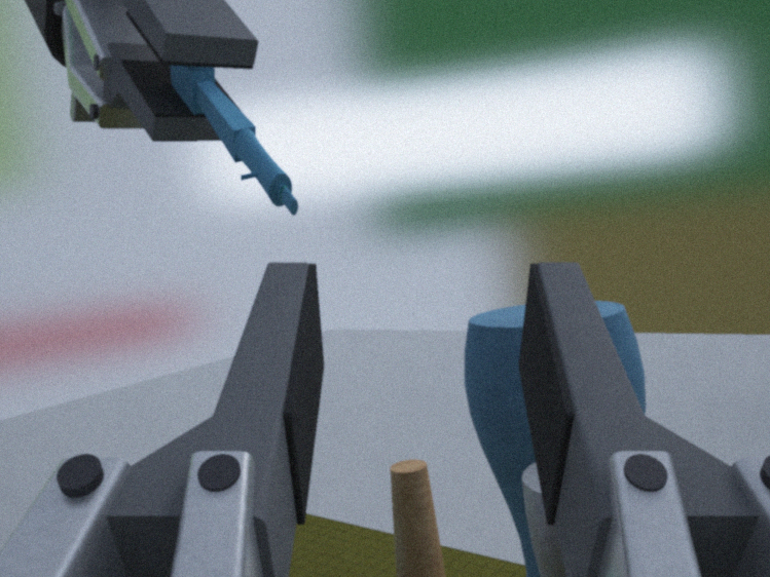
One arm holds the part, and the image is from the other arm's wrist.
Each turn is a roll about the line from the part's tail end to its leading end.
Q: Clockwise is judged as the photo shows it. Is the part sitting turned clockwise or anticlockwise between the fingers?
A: Anticlockwise

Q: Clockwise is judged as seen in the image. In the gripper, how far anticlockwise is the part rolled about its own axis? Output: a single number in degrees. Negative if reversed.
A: +11.9
